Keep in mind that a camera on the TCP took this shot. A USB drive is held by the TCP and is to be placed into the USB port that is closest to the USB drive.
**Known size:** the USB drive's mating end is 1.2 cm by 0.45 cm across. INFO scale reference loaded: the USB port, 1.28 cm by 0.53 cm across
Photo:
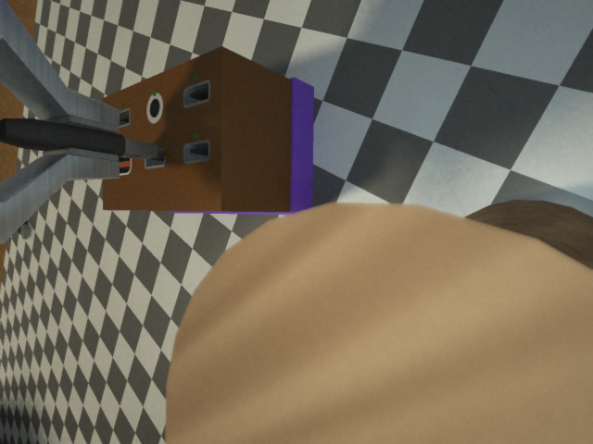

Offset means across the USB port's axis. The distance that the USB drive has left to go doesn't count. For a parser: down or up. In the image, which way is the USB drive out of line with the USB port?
up
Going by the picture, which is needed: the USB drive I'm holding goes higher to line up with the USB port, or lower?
lower
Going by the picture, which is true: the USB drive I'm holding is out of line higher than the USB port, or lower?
higher
